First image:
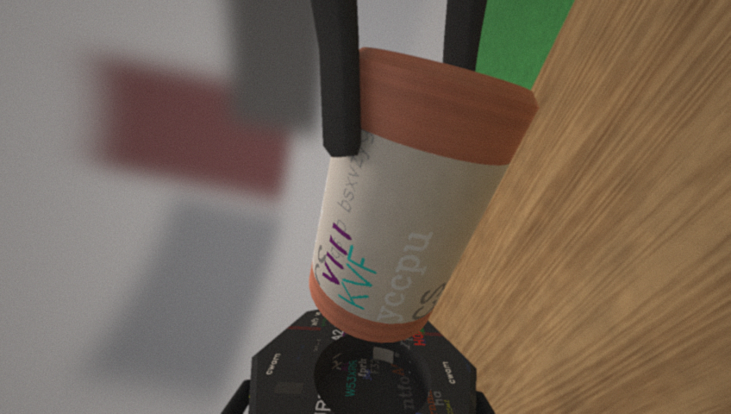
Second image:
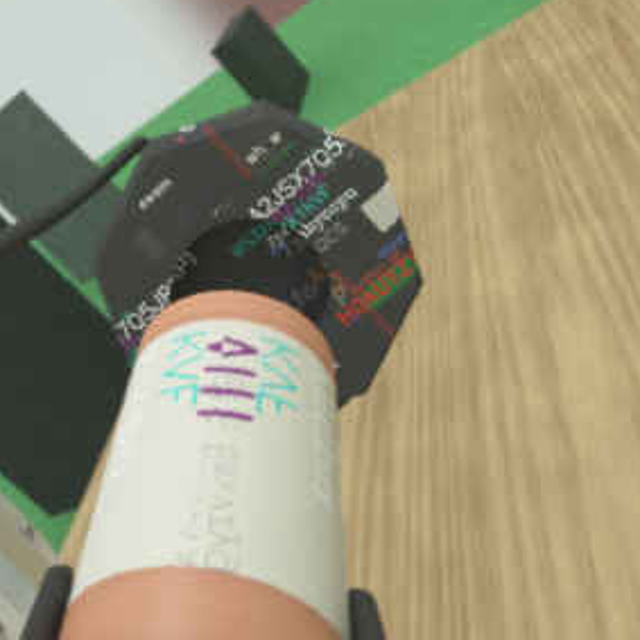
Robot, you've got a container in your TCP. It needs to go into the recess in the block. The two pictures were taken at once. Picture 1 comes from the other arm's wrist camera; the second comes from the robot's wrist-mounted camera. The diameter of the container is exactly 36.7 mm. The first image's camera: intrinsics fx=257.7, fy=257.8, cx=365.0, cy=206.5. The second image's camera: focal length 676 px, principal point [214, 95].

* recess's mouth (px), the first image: [372, 368]
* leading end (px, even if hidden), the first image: [369, 289]
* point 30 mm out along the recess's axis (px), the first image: [376, 283]
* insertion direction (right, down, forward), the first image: [-0.04, 0.98, 0.17]
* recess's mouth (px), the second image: [250, 297]
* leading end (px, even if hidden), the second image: [236, 358]
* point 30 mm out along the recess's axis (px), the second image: [253, 358]
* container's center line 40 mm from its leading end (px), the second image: [211, 586]
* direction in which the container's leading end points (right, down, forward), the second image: [0.11, -0.43, 0.89]
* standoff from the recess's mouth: 30 mm
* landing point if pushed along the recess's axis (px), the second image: [236, 298]
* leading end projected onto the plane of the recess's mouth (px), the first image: [366, 374]

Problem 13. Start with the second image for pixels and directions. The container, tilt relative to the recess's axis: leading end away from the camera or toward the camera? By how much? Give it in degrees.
toward, 20.7°

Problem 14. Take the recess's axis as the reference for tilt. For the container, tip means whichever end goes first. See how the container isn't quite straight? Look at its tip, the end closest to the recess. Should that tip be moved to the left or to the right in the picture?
Left

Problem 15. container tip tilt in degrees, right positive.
5.5

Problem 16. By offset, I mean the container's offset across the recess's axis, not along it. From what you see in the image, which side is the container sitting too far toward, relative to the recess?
The left
